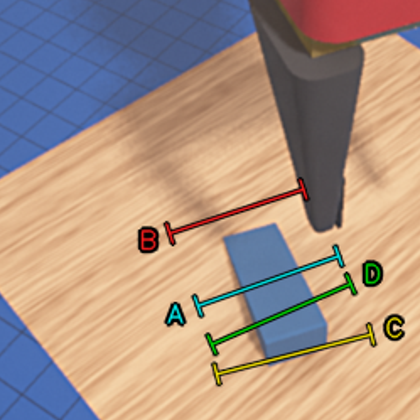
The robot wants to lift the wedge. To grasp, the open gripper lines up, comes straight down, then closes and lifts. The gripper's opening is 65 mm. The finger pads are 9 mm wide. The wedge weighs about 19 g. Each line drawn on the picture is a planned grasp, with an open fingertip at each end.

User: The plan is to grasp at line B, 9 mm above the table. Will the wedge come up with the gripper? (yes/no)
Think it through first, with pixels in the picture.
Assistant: Open fingertips: [169, 233] and [303, 189]
Way in: clear.
Between the pads: nothing. They close 25 mm to the side of it.
Answer: no
